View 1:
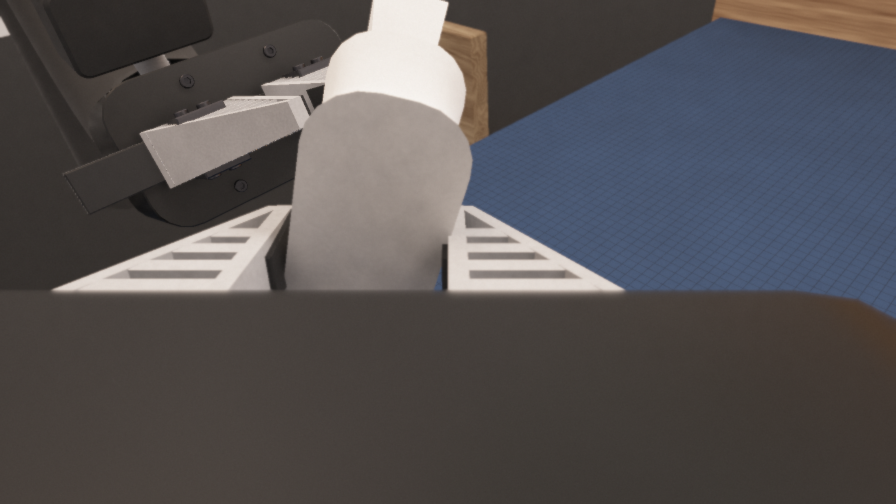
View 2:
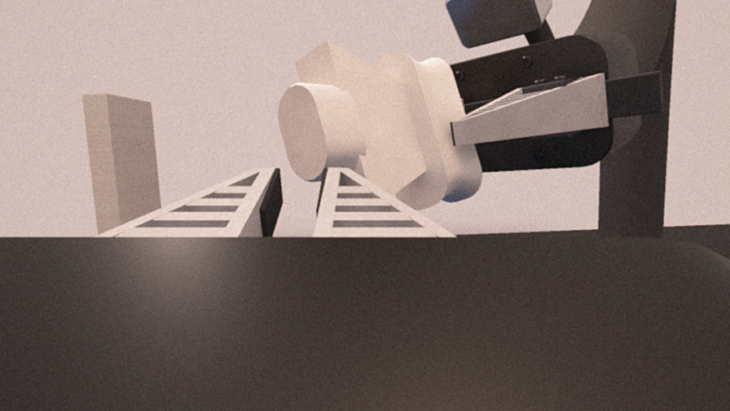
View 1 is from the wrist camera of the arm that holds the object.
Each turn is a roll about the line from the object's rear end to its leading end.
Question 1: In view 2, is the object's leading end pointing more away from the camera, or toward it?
Toward
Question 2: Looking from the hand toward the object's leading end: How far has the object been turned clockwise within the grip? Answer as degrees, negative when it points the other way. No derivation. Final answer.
14.4
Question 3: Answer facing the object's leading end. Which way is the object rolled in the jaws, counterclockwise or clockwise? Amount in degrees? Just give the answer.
14.4° counterclockwise
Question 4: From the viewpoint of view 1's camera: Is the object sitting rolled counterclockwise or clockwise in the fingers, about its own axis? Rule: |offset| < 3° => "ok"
Clockwise
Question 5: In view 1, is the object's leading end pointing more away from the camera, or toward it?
Away
